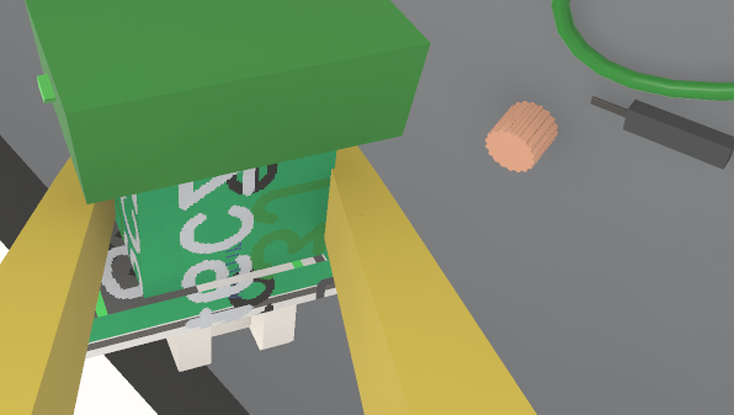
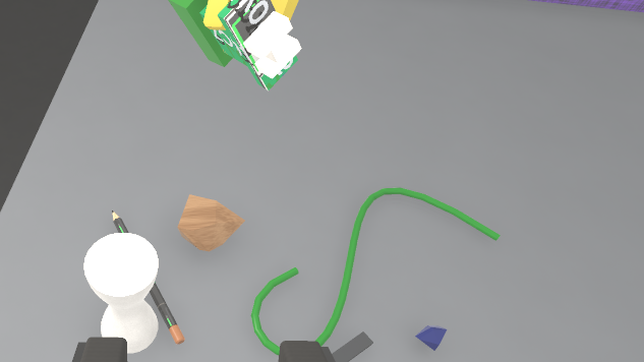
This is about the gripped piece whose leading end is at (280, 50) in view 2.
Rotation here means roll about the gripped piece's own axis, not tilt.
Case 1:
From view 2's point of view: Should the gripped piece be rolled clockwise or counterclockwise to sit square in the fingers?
counterclockwise

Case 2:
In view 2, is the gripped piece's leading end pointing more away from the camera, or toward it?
toward

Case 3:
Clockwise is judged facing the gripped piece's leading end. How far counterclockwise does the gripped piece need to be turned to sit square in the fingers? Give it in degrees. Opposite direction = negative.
18.5

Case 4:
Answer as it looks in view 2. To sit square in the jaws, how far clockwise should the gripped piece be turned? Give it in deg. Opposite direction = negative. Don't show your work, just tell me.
-18.5

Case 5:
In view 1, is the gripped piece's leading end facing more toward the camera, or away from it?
away

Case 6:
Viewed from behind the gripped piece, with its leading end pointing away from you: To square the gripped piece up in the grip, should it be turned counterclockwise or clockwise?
clockwise
